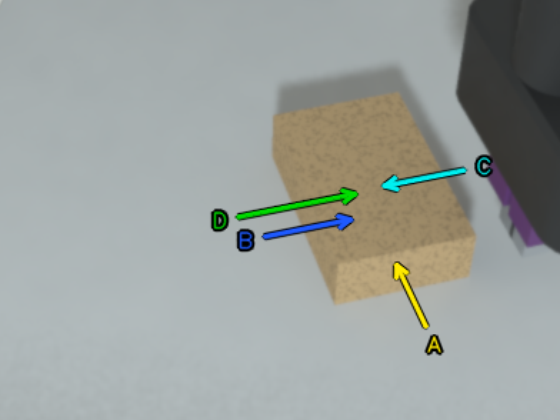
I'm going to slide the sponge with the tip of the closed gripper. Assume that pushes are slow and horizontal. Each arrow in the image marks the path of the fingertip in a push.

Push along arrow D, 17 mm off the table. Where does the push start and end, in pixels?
From (238, 216) to (354, 194)

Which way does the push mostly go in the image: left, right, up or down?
right

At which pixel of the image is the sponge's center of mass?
(368, 193)

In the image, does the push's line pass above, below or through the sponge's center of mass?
Through it

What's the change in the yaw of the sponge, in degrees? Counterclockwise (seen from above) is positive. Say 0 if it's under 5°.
0
